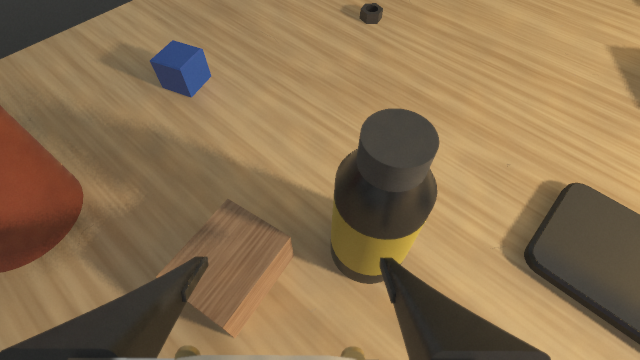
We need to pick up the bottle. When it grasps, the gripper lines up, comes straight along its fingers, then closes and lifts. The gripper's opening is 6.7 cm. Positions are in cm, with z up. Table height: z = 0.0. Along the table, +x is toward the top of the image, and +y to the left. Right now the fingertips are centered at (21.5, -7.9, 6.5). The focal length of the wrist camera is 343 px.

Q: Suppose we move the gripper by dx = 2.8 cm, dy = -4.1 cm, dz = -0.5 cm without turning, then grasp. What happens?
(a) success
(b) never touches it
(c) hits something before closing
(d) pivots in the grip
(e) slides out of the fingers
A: a

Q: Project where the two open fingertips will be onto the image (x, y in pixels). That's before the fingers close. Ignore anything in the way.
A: (314, 203) and (463, 204)

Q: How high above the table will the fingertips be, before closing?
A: 6.0 cm

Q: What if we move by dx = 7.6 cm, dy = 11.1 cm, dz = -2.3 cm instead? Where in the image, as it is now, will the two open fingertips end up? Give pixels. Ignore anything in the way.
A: (48, 146) and (165, 147)

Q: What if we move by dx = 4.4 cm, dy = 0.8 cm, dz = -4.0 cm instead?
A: (228, 211) and (348, 212)

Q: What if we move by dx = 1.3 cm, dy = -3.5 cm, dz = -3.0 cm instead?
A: (302, 257) and (440, 258)

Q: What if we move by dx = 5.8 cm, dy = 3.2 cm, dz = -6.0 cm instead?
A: (199, 206) and (305, 207)
